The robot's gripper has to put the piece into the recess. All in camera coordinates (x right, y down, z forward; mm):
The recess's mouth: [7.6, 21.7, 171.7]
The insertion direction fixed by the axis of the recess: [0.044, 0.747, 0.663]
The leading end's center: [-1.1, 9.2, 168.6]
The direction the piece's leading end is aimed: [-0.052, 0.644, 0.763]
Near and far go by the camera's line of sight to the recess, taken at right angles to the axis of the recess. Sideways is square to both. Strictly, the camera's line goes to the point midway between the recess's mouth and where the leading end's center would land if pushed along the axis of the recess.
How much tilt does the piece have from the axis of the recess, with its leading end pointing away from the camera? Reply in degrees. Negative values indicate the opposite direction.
8

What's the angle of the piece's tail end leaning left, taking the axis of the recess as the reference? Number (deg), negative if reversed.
-5

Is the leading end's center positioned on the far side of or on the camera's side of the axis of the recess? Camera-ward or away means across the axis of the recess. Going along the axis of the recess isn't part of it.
Far side

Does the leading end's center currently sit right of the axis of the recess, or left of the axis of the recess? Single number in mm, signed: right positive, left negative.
-8
